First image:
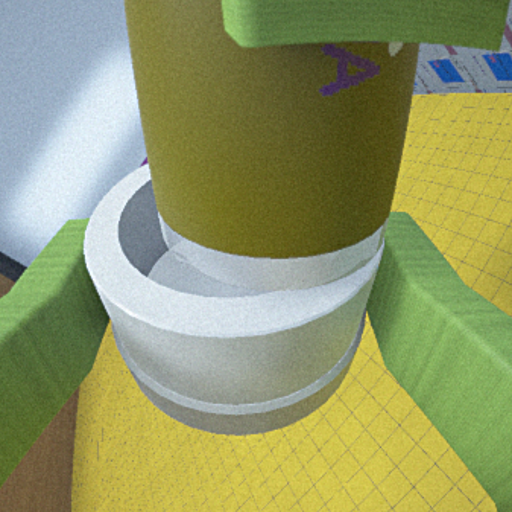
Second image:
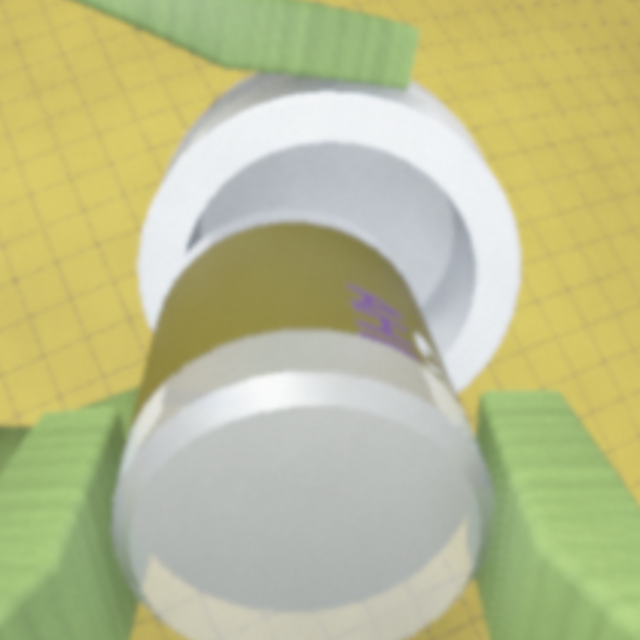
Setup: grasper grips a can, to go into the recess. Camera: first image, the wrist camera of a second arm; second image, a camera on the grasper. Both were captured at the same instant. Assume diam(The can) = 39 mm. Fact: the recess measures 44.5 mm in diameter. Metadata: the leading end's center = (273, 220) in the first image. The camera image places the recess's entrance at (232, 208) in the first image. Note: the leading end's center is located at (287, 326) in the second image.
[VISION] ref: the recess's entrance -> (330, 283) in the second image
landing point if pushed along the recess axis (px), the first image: (273, 225)
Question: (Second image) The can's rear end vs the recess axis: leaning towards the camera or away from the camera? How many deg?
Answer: towards, 0.3°
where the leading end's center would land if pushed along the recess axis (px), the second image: (287, 322)
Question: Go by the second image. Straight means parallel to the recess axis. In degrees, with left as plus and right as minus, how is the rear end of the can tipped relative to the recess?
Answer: -3.5°
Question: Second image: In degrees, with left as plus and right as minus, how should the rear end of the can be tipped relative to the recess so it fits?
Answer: +3.5°
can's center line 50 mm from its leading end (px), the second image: (306, 548)
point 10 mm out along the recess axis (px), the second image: (332, 311)
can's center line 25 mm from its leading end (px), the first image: (274, 80)
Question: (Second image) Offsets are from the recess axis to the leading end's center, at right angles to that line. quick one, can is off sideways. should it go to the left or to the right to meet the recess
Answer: to the right
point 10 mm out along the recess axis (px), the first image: (230, 162)
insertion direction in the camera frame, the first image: [0.01, 0.68, 0.74]
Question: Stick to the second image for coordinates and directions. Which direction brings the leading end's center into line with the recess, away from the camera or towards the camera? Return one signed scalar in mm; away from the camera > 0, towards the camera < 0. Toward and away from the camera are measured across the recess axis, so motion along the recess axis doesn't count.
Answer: -7
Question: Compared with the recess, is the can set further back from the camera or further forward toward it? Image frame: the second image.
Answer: Further back
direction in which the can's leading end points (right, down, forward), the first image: [0.02, 0.72, 0.70]
